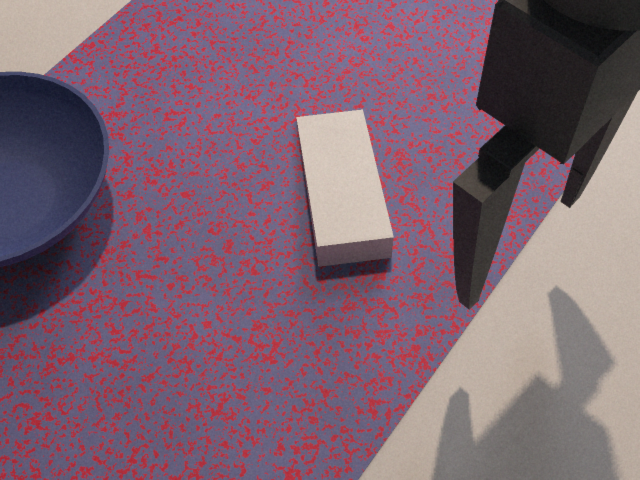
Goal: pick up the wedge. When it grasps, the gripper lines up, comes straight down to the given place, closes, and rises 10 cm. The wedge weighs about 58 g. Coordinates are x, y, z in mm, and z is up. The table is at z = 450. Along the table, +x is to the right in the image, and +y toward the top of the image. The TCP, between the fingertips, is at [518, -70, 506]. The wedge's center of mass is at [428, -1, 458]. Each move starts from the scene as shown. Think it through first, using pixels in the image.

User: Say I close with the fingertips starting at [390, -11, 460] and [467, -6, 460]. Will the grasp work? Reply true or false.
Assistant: Open fingertips: [281, 209] and [409, 200]
Their height above the table: 10 mm
Way in: clear.
The fingers overlap it by 7 mm from their tips.
Width at the pads: 43 mm
Once gripped, the pads press on it head-on.
Weight: about 58 g
Center of mass: [345, 197], 8 mm horizontally from the middle of where it's gripped
The pads can hold that.
Answer: true

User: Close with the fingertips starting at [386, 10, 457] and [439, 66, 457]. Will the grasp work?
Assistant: Open fingertips: [276, 183] and [360, 113]
Their height above the table: 7 mm
Way in: clear.
The fingers overlap it by 4 mm from their tips.
They meet a corner or a slope.
That's too steep for friction to hold.
Answer: No.

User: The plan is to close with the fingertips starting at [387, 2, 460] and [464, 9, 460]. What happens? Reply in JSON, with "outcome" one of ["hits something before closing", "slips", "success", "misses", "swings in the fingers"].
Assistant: Open fingertips: [278, 191] and [403, 180]
Their height above the table: 10 mm
Way in: clear.
The fingers overlap it by 5 mm from their tips.
Width at the pads: 43 mm
Once gripped, the pads press on it head-on.
Weight: about 58 g
Center of mass: [345, 197], 8 mm horizontally from the middle of where it's gripped
The pads can hold that.
Answer: {"outcome": "success"}

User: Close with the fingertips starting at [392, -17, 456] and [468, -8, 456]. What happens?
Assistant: Open fingertips: [285, 220] and [411, 206]
Their height above the table: 6 mm
Way in: clear.
The fingers overlap it by 12 mm from their tips.
Width at the pads: 43 mm
Once gripped, the pads press on it head-on.
Weight: about 58 g
Center of mass: [345, 197], 11 mm horizontally from the middle of where it's gripped
The pads can hold that.
Answer: It's held firmly, and lifts cleanly.

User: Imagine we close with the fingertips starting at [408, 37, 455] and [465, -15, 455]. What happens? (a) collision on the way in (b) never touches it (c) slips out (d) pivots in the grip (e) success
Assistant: Open fingertips: [311, 150] and [406, 217]
Their height above the table: 5 mm
Way in: a finger hits the wedge at [308, 150].
Answer: a

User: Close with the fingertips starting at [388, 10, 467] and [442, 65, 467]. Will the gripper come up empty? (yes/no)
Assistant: Open fingertips: [278, 174] and [364, 103]
Their height above the table: 17 mm
Way in: clear.
Between the pads: nothing. They close 6 mm short of it.
Answer: yes

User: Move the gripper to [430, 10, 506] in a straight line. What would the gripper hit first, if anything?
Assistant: Path of the gripper's tip: [520, 249] to [348, 132]
Height above the table: 56 mm to 56 mm
Nothing is in the way.
Answer: Nothing

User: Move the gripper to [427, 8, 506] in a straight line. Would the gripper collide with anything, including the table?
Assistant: Path of the gripper's tip: [520, 249] to [342, 134]
Height above the table: 56 mm to 56 mm
Nothing is in the way.
Answer: No
